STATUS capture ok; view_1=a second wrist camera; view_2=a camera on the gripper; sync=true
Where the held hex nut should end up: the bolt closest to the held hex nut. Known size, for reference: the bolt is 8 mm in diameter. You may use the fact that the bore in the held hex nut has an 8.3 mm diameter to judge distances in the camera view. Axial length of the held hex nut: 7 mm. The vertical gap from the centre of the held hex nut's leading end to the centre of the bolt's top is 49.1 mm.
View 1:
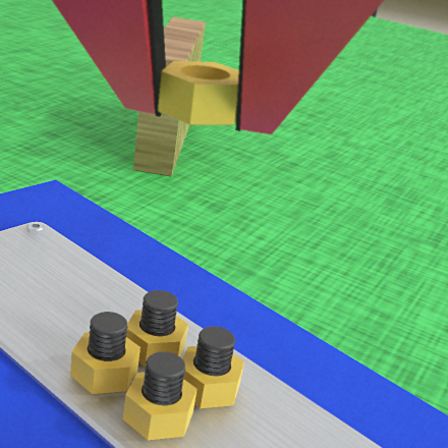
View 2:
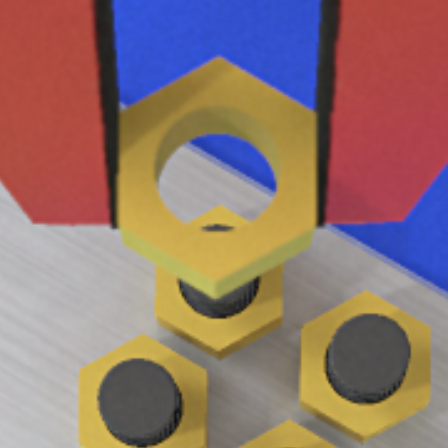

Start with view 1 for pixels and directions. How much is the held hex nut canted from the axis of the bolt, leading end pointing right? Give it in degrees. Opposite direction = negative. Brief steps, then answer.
Leading end at (200, 112)
10 mm back along its center line: (207, 52)
If it were straight, that would be at (209, 53)
The difference has a component of 1.7 px left
At about 6.21 px/mm, that's 1.7 / 6.21 = 0.3 mm
Its top leans asin(0.3 / 10) = 2° that way, so its leading end points right
=> 2
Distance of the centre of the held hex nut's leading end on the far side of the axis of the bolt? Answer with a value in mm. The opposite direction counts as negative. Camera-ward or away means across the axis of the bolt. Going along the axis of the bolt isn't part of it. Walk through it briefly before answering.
Leading end at (200, 112), bolt at (166, 363)
Gap along the axis ≈ 49.1 mm
Pushed straight on, it lands at (166, 347)
Its miss has a component of 15.6 px farther from the camera
Scale that way ≈ 3.07 px/mm
Offset = 15.6 / 3.07 = 5.1 mm
=> 5.1
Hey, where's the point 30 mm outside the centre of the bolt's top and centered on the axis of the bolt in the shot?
(186, 227)
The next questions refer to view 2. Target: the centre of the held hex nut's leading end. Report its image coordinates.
(217, 193)
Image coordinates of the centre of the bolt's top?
(217, 263)
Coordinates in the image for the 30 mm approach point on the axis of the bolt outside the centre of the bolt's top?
(207, 188)
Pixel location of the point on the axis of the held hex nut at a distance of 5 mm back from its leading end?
(217, 175)
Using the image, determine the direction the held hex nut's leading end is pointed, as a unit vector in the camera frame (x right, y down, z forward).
[0.02, 0.03, 1.00]
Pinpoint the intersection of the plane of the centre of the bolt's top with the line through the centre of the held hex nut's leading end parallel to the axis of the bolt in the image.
(230, 314)
